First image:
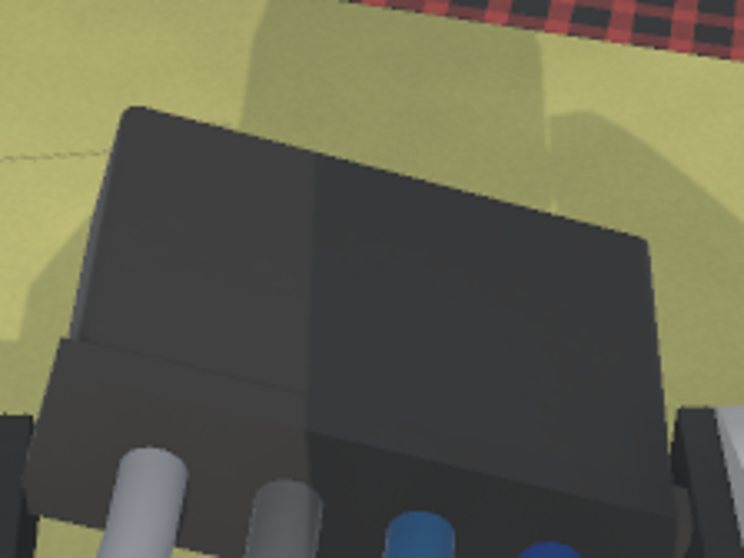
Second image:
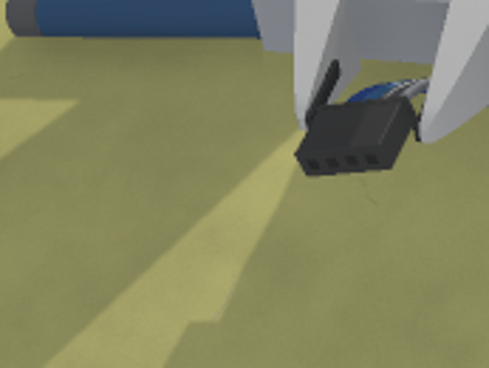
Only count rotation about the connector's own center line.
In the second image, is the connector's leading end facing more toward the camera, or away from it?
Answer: toward
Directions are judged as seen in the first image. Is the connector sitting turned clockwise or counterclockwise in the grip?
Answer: clockwise
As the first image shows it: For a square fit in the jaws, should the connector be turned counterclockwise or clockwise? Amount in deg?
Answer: counterclockwise, 17°
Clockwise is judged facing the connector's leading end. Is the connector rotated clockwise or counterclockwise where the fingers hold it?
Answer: counterclockwise
